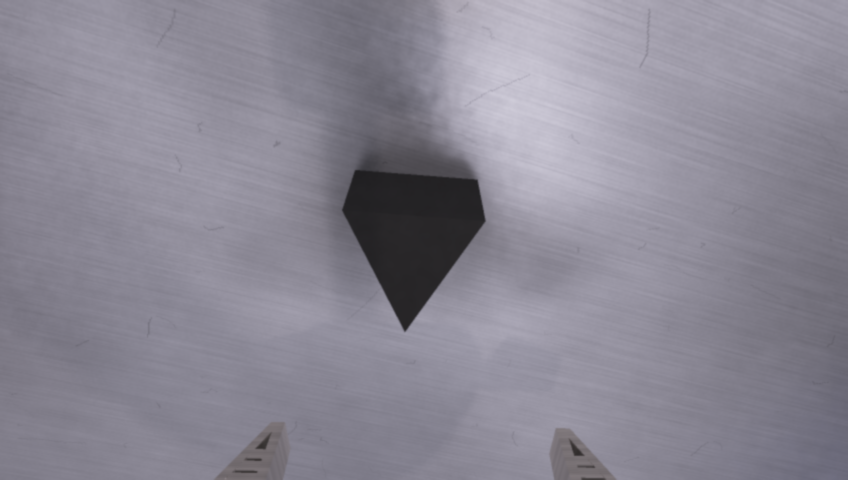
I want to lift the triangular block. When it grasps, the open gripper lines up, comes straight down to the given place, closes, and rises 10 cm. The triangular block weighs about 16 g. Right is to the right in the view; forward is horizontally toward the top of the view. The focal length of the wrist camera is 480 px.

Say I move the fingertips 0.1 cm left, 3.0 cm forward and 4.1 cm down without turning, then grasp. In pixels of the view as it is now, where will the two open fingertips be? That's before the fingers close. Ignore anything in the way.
(303, 257) and (535, 262)

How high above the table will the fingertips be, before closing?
0.7 cm

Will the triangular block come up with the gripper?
Yes

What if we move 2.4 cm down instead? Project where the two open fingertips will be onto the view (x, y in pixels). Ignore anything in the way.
(307, 367) and (535, 372)

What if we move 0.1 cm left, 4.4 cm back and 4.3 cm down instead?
(328, 409) and (509, 413)

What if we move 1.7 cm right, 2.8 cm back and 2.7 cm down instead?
(368, 418) and (574, 423)
